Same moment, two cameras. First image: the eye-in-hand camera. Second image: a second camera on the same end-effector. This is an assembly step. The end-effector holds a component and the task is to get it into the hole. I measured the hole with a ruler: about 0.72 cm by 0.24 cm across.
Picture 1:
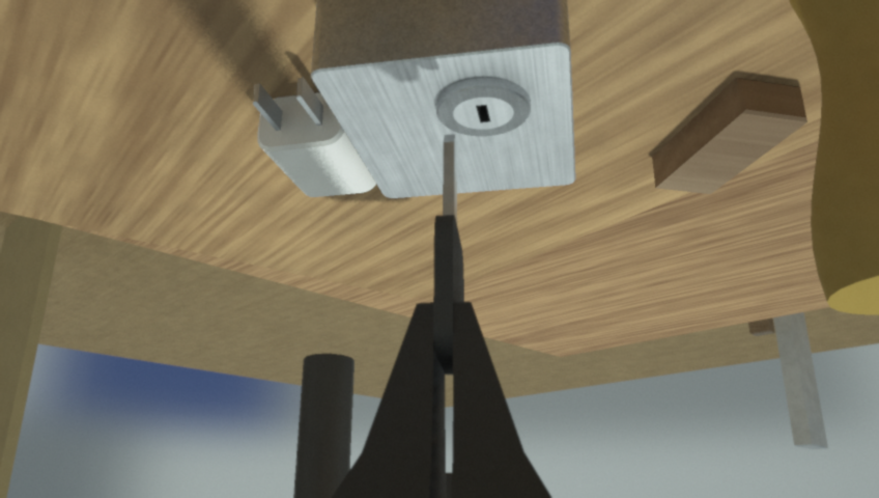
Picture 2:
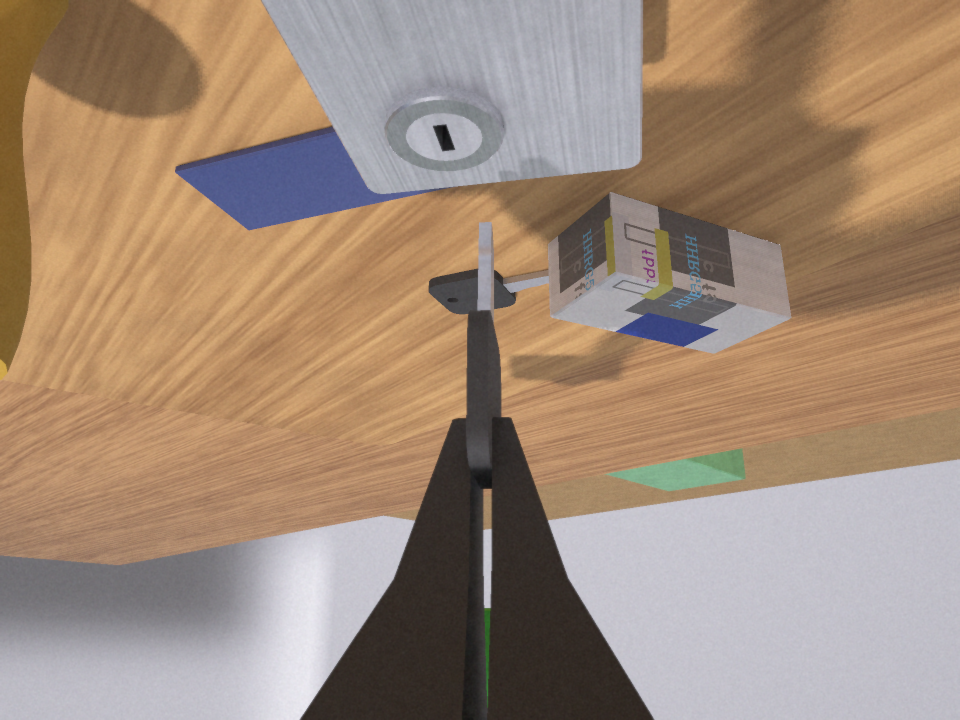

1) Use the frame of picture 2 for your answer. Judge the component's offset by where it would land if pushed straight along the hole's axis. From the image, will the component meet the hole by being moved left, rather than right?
Yes
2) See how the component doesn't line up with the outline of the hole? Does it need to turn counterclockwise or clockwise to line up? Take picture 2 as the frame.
counterclockwise
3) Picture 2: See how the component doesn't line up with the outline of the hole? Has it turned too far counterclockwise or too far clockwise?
clockwise
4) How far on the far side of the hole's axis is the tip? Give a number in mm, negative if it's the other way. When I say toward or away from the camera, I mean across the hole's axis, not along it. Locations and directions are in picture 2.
9.5
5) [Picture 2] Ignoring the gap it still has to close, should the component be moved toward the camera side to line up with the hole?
Yes
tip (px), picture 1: [450, 137]
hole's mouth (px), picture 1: [483, 113]
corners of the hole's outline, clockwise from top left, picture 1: [475, 105], [486, 104], [490, 121], [480, 122]
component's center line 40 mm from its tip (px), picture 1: [450, 336]
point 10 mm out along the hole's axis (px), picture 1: [484, 155]
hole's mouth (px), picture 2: [444, 137]
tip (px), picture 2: [485, 225]
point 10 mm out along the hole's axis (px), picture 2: [443, 188]
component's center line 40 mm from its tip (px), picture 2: [485, 445]
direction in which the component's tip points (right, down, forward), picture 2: [0.01, -0.93, 0.36]
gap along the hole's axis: 11.3 mm
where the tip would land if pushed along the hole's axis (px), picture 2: [486, 171]
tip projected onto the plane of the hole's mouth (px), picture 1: [450, 88]
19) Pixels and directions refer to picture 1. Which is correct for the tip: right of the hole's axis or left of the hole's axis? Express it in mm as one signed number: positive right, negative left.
-6.8
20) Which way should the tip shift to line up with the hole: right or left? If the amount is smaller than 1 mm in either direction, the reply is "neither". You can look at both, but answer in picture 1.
right
